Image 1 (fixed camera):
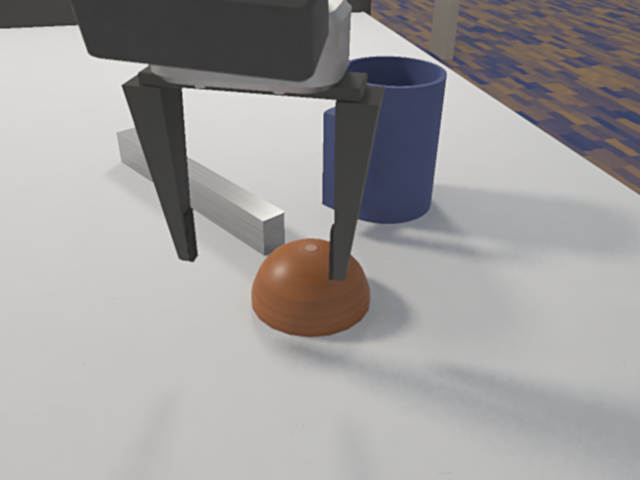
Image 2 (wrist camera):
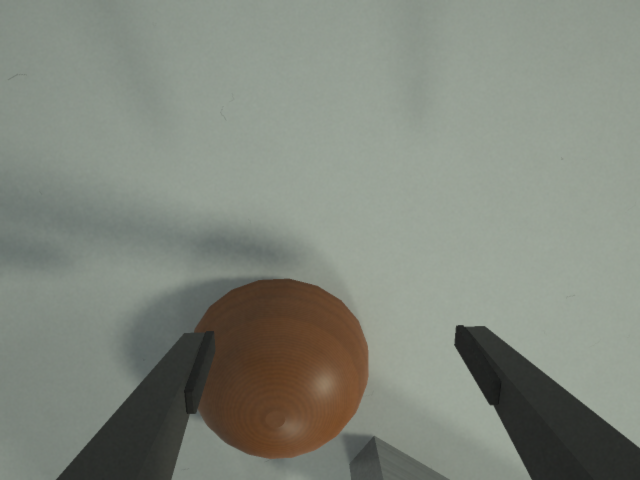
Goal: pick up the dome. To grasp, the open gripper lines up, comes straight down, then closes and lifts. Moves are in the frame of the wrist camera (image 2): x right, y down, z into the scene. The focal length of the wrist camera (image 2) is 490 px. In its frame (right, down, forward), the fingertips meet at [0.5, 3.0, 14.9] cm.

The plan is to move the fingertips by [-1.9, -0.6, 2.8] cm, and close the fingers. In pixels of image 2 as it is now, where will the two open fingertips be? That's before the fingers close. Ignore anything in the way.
[179, 307] and [382, 303]

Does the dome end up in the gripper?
No.

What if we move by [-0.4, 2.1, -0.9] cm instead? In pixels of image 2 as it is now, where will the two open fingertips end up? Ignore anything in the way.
[194, 419] and [449, 412]

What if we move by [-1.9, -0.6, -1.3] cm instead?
[135, 327] and [398, 322]

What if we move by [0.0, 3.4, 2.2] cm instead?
[228, 425] and [437, 419]
